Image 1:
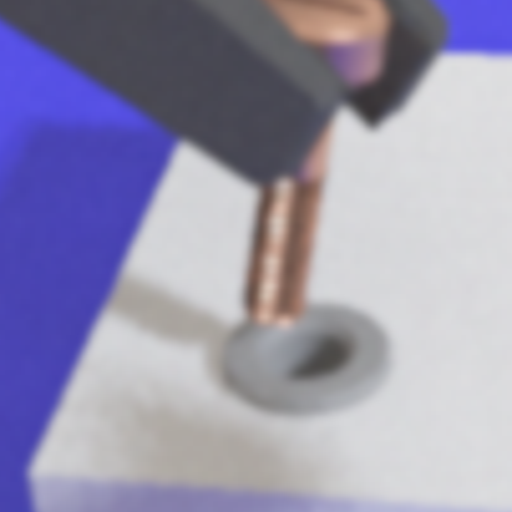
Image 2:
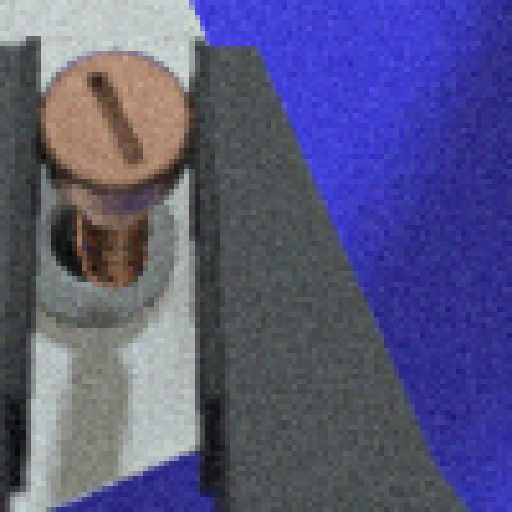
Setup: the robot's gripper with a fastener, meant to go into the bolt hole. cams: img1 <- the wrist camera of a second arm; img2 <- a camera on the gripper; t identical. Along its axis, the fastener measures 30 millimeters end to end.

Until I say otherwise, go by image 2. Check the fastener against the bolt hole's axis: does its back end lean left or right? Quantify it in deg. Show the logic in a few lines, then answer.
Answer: Tip at [114, 258]
30 mm back along its center line: [115, 118]
If it were straight, that would be at [183, 172]
The difference has a component of 66.1 px left
At about 13.87 px/mm, that's 66.1 / 13.87 = 4.8 mm
Its back end leans asin(4.8 / 30) = 9° that way, so its tip points right
Final answer: 9° left

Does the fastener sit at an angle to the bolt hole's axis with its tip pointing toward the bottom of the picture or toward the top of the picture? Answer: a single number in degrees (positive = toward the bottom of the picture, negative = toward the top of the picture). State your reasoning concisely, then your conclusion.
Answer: Tip at [114, 258]
30 mm back along its center line: [115, 118]
If it were straight, that would be at [183, 172]
The difference has a component of 52.9 px toward the top of the picture
At about 13.58 px/mm, that's 52.9 / 13.58 = 3.9 mm
Its back end leans asin(3.9 / 30) = 7° that way, so its tip points toward the bottom of the picture
Final answer: 7

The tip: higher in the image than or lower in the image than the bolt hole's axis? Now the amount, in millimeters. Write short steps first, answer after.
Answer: Tip at [114, 258], bolt hole at [93, 238]
Gap along the axis ≈ 4.3 mm
Pushed straight in, it lands at [106, 267]
Its miss has a component of 28.5 px toward the bottom of the picture
Scale that way ≈ 11.05 px/mm
Offset = 28.5 / 11.05 = 2.6 mm
Final answer: 2.6 mm lower
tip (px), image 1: [272, 308]
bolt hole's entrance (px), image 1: [306, 348]
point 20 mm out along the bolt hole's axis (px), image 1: [292, 160]
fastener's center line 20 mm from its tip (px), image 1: [303, 110]
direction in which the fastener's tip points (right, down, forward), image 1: [-0.19, 0.84, 0.51]
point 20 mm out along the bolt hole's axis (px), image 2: [131, 184]
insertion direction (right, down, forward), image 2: [-0.18, 0.25, 0.95]
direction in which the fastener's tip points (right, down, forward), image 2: [-0.02, 0.38, 0.92]
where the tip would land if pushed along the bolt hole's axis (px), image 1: [275, 346]

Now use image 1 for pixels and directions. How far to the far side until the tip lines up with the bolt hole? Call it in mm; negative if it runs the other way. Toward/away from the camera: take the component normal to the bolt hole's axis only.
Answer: -0.6
